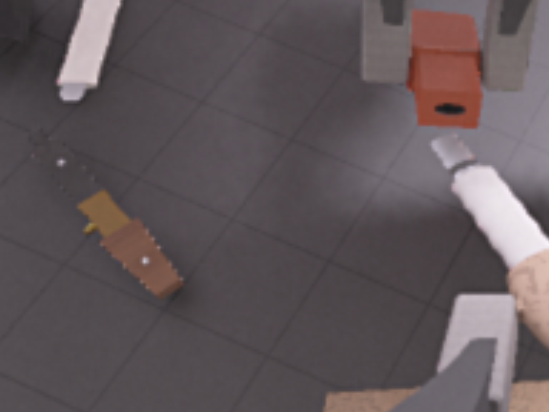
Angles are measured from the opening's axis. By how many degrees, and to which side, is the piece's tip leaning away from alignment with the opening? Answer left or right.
20.9 degrees, left

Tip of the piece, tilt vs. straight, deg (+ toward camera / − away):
4.3°

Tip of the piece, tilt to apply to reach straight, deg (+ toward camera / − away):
-4.3°

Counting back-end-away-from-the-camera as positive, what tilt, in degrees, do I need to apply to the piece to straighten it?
-4.3 degrees

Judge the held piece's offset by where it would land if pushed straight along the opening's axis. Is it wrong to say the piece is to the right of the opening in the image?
Yes

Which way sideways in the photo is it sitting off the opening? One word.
left

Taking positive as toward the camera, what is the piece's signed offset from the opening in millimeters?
+2.7 mm
